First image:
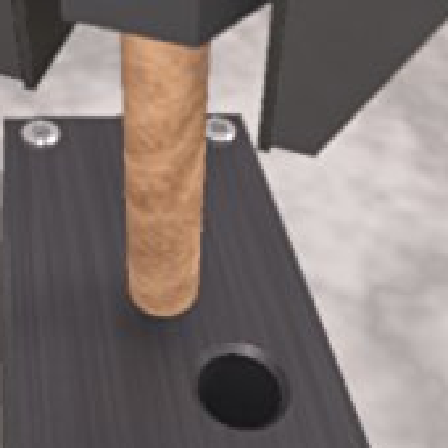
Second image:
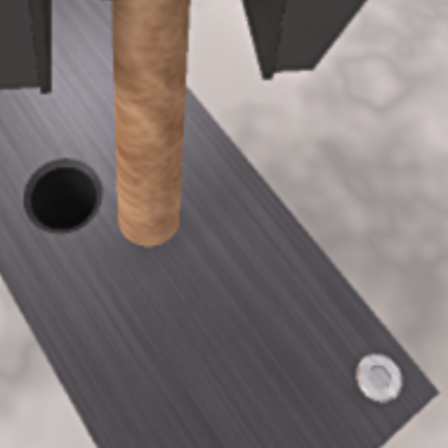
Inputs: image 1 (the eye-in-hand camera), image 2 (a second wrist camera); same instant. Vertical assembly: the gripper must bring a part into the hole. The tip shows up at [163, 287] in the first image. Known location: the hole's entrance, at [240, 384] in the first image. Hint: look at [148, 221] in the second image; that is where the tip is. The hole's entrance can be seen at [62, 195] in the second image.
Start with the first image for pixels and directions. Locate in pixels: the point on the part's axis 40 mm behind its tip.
[165, 57]

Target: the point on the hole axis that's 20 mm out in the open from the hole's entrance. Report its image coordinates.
[271, 266]

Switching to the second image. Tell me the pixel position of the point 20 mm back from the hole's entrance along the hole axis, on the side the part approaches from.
[45, 132]

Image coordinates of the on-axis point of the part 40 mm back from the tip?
[150, 15]

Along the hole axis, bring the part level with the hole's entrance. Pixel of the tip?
[149, 230]

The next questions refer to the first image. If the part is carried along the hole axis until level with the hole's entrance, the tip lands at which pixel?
[160, 307]

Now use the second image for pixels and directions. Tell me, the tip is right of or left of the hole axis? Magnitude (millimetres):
Right, 11.5 mm

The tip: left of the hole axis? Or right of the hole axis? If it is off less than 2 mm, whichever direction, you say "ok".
Right

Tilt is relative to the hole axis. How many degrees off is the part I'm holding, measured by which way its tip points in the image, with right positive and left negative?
-5°

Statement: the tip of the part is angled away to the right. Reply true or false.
false

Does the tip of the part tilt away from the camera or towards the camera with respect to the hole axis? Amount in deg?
Towards, 10 degrees

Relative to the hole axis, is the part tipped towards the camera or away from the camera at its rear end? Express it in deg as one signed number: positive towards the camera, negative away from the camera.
-10

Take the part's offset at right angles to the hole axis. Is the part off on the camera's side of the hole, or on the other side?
the camera's side
